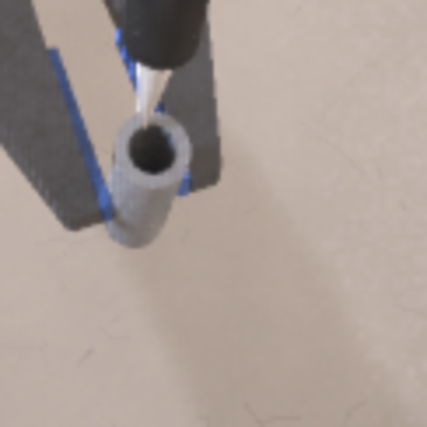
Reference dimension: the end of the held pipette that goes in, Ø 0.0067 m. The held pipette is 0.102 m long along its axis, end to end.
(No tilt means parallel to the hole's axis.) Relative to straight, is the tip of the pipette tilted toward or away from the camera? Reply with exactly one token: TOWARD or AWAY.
TOWARD
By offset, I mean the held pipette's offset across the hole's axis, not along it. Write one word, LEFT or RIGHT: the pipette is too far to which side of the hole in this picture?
LEFT
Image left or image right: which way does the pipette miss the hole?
Image left
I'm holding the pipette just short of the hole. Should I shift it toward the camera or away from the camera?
I should shift it toward the camera.
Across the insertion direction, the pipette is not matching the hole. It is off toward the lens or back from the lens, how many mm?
Back from the lens, 3.5 mm.
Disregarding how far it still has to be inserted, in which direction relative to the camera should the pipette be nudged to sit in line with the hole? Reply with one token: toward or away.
toward
